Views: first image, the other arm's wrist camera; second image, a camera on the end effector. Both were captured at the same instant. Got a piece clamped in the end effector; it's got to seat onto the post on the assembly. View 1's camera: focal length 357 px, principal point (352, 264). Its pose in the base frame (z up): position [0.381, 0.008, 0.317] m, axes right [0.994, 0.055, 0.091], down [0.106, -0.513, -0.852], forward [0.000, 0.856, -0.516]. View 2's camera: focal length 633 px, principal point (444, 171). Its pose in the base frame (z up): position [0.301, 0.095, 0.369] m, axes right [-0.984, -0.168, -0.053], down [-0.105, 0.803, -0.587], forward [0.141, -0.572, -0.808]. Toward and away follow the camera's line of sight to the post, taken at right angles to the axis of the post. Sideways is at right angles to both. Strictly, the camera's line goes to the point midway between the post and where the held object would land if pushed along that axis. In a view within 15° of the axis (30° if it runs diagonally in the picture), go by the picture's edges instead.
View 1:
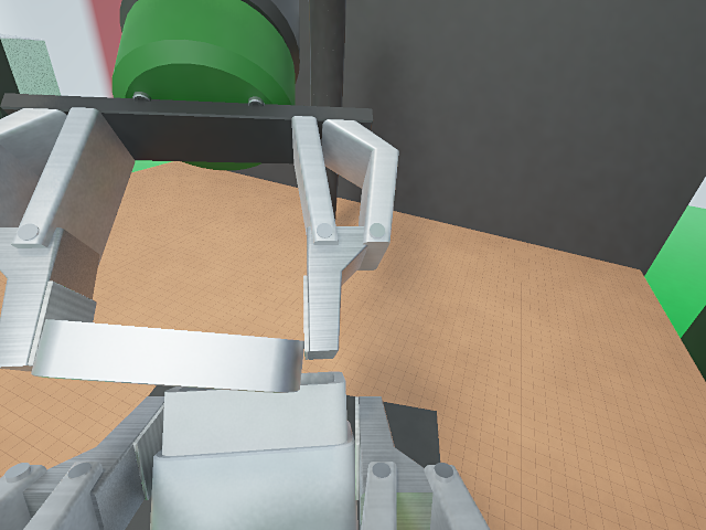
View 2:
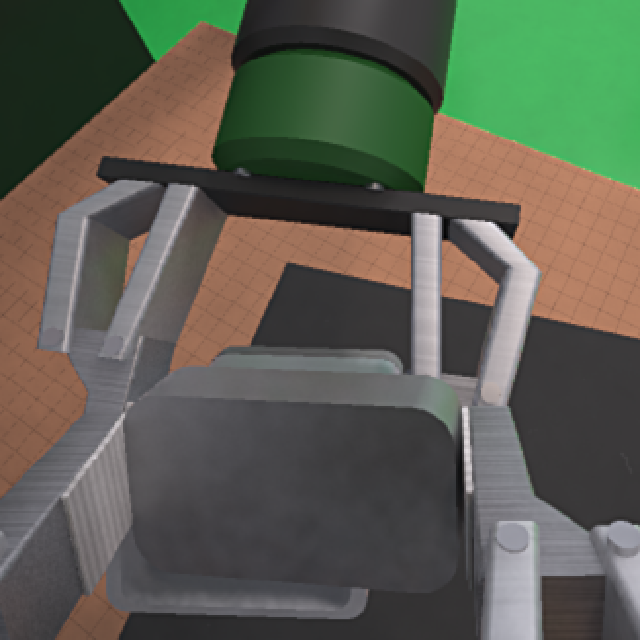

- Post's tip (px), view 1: (263, 380)
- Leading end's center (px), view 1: (187, 378)
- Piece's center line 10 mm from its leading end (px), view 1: (193, 340)
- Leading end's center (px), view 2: (309, 453)
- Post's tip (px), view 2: (236, 550)
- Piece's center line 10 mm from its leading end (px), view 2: (291, 485)
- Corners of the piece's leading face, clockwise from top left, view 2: (158, 363), (461, 375), (465, 546), (172, 524)
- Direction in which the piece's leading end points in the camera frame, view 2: [0.13, -0.14, 0.98]
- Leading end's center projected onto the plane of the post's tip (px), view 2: (315, 440)
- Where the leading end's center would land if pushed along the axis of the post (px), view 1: (186, 397)
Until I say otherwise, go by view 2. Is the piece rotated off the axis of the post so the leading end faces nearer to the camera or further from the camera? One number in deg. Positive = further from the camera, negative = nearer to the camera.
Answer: -5
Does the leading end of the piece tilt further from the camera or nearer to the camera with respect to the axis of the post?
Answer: Nearer
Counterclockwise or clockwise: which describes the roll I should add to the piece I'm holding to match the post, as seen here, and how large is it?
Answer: Clockwise, 3°.
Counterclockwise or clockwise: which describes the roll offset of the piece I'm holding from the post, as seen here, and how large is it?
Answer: Counterclockwise, 3°.
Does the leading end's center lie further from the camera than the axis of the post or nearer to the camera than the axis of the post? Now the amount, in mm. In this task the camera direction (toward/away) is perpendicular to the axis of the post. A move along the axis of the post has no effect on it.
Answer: 29.0 mm nearer
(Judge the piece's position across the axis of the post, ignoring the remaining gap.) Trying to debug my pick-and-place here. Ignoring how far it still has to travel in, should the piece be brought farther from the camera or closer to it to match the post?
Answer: Farther
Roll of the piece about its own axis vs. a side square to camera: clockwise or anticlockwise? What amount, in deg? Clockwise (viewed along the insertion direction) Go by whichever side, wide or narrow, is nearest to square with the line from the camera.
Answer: 31° anticlockwise
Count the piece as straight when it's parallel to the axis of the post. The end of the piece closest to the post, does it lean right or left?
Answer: It leans right.
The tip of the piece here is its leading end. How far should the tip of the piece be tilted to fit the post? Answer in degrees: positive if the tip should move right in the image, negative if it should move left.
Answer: -5°
